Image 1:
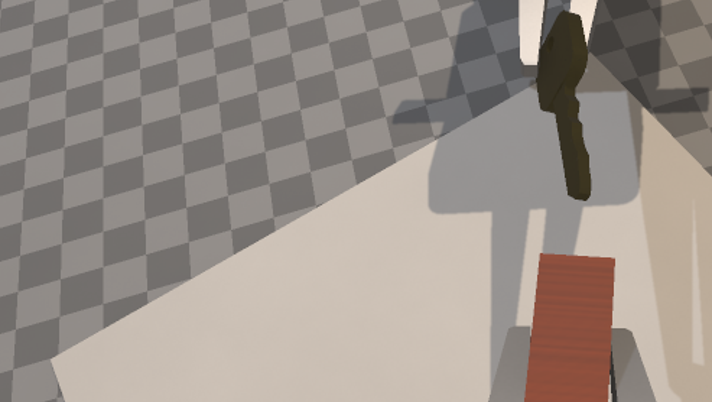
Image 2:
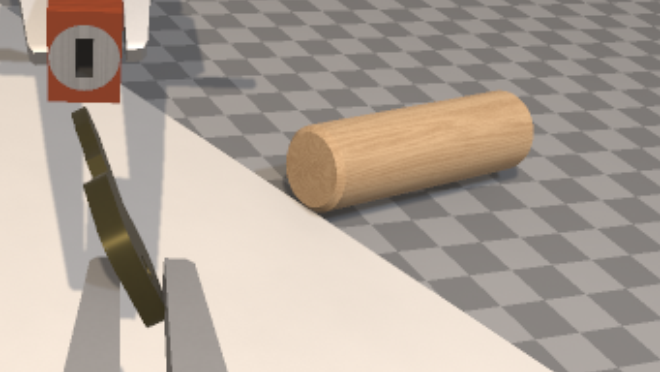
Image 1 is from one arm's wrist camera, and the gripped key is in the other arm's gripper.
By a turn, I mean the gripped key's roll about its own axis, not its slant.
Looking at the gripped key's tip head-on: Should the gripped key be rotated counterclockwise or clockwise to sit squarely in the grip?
Counterclockwise
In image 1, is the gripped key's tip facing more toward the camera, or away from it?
Toward
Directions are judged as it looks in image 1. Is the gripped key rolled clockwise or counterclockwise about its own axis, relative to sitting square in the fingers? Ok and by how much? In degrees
Clockwise, 24°
